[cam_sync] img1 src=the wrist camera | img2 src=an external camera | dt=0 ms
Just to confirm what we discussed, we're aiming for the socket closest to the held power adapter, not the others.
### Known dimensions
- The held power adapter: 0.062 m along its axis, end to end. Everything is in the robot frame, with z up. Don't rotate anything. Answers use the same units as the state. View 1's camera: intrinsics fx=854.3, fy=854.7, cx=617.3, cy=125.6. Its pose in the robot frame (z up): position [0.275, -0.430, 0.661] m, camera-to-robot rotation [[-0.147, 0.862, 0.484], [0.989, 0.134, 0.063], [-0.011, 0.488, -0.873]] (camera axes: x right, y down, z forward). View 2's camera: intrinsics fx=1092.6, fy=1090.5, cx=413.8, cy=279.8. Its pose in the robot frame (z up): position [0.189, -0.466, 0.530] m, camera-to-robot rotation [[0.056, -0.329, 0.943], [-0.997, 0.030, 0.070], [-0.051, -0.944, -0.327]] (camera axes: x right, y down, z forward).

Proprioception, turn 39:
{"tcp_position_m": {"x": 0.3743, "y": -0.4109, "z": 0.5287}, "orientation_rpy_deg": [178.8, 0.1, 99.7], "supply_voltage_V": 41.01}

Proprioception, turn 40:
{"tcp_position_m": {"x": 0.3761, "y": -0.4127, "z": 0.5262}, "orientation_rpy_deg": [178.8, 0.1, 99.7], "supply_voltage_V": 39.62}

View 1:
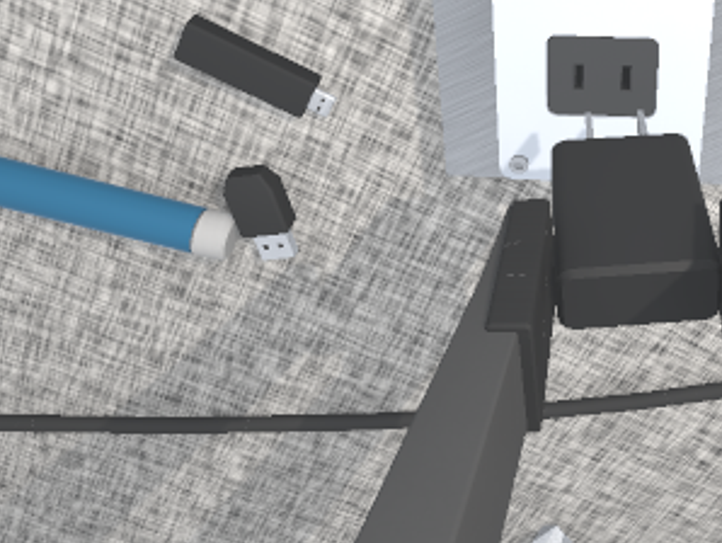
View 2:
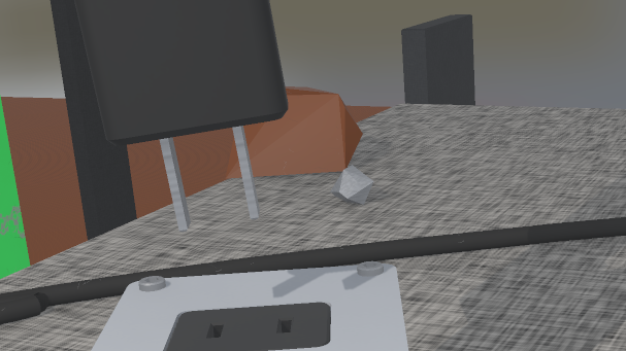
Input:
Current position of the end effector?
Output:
{"x": 0.3761, "y": -0.4127, "z": 0.5262}
